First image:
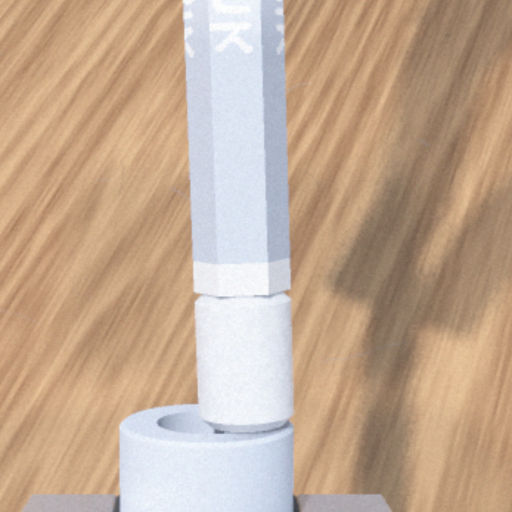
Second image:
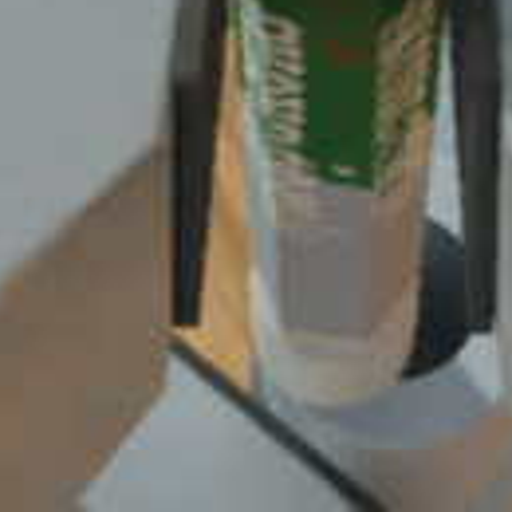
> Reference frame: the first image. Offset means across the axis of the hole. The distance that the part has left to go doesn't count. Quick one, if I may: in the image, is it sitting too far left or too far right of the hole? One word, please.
right
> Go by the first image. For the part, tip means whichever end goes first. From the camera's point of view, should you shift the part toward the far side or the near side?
The far side
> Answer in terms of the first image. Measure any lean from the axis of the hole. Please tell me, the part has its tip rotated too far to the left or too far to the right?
Too far to the right.
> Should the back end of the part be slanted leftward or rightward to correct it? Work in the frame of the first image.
It should be slanted rightward.
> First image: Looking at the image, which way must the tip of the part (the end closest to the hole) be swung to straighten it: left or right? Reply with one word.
left
